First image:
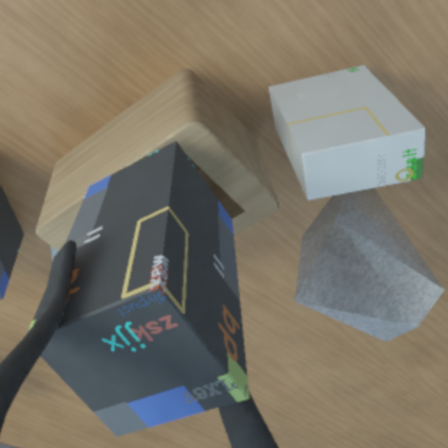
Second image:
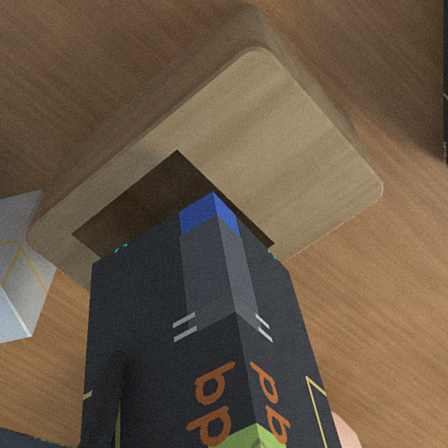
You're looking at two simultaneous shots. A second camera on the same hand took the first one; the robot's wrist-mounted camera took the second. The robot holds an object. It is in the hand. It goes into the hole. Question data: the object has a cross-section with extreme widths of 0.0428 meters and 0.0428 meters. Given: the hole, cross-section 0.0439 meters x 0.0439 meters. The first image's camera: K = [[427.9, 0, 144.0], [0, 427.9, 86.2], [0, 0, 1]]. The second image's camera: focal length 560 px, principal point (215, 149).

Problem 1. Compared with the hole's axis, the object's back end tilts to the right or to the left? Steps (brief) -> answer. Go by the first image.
Tip at (160, 202)
50 mm back along its center line: (145, 302)
If it were straight, that would be at (164, 318)
The difference has a component of 17.5 px to the left
At about 3.24 px/mm, that's 17.5 / 3.24 = 5.4 mm
Its back end leans asin(5.4 / 50) = 6° that way, so its tip points to the right
Final answer: left

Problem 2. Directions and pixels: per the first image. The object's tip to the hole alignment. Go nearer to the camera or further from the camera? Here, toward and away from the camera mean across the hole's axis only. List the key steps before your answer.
The first image: tip at (160, 202), hole at (174, 207)
The second image: tip at (193, 266), hole at (173, 238)
Let g be the gap along the axis, d the offset away from the first image's camera, and s the offset to the right in the first image
s ≈ -5.6 mm
In the first image it looks -2.3 mm out along the axis: 0.71 g + 0.7 d + 0.01 s = -2.3
In the second image it looks 7.7 mm out along the axis: 0.61 g - 0.78 d + 0.14 s = 7.7
Solving: g = 4.3 mm, d = -7.5 mm
Final answer: further

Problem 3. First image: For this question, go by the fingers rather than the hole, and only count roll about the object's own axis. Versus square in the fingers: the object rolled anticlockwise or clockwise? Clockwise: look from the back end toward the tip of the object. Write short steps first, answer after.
Across its tip, its midline runs from (119, 221) to (204, 181)
Square in the fingers, that would run from (133, 233) to (189, 167)
So it's rolled about 23° clockwise
Final answer: clockwise

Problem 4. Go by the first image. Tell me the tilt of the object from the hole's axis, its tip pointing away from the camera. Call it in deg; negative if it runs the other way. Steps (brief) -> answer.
If it were straight, the object would be seen about 45° from end-on
It's seen about 37° from end-on
Its back end leans 45 - 37 = 8° nearer to the camera, so its tip points further from the camera
Final answer: 8

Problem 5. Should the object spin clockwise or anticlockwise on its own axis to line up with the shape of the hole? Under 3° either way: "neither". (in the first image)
anticlockwise

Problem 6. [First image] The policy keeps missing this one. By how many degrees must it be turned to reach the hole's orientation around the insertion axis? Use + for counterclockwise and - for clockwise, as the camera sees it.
7°
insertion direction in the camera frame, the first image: [0.01, -0.49, 0.87]
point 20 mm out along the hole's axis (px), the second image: (169, 284)
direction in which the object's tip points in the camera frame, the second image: [-0.13, -0.59, 0.80]
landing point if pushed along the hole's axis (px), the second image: (194, 257)
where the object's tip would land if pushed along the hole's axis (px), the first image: (160, 194)
